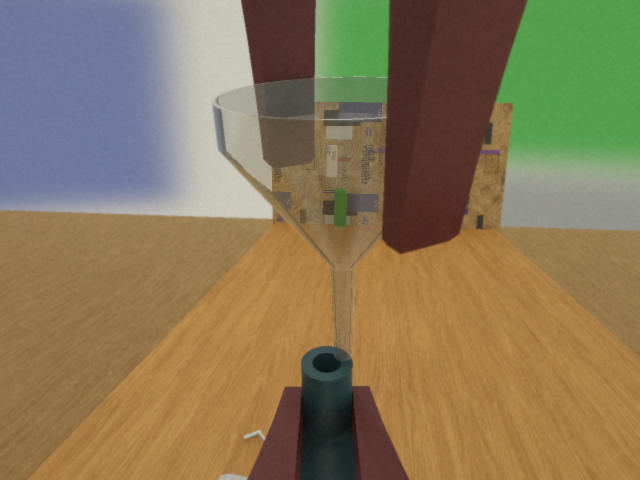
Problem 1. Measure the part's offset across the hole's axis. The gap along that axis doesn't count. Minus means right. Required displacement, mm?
4.9 mm

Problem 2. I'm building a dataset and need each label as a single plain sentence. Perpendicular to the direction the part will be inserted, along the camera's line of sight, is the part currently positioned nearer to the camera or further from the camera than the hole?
It is positioned further from the camera.

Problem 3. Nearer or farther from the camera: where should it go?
nearer
